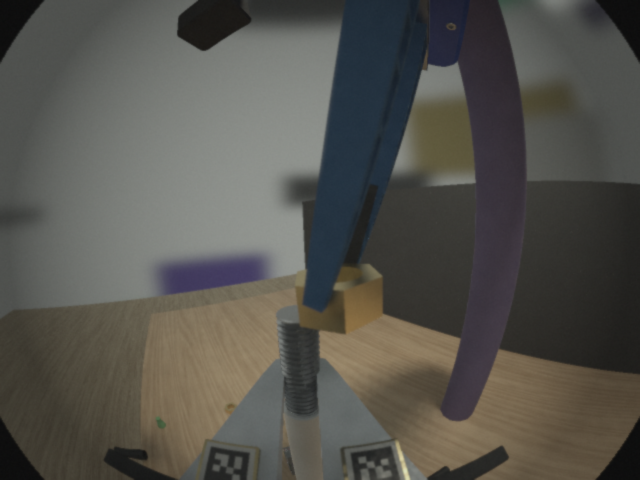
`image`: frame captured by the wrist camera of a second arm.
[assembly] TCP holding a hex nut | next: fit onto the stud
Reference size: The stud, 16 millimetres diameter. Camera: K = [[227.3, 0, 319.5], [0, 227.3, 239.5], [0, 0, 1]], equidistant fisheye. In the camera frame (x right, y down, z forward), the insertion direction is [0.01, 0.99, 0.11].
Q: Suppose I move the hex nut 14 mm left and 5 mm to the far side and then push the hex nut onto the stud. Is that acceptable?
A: No. Swing the hex nut's tail end 4 degrees right and 2 degrees to the far side, pivoting on its leading end. Then make that move, and guide it straight on.
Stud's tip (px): (297, 312)
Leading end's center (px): (338, 312)
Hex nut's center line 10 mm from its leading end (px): (337, 284)
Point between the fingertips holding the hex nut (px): (333, 288)
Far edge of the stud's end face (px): (298, 304)
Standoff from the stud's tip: 2 mm
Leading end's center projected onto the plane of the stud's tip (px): (338, 317)
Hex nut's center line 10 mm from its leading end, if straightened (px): (339, 284)
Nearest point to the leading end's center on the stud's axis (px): (297, 307)
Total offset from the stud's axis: 15 mm
